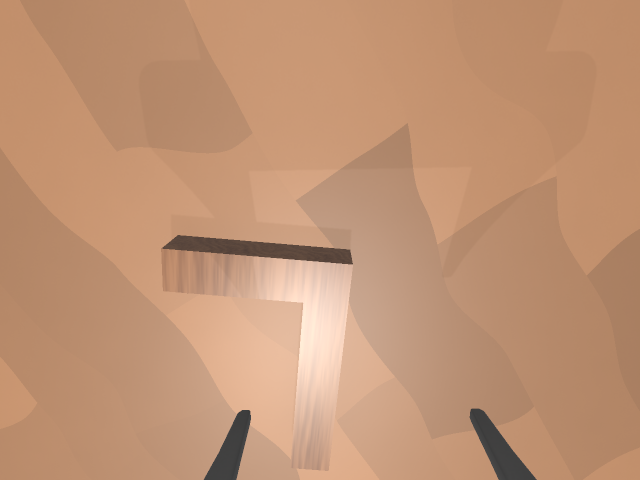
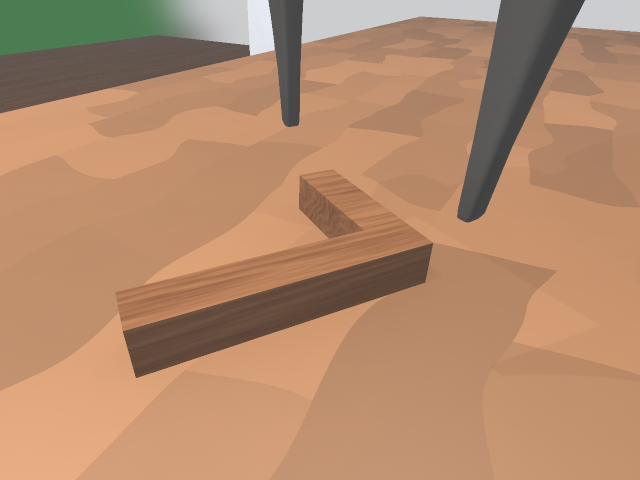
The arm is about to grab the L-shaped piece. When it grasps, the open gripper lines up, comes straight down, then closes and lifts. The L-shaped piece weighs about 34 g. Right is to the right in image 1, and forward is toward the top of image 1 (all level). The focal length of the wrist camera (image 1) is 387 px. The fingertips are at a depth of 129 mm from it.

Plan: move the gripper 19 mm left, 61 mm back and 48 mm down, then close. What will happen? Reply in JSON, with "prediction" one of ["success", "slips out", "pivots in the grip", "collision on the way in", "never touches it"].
{"prediction": "success"}
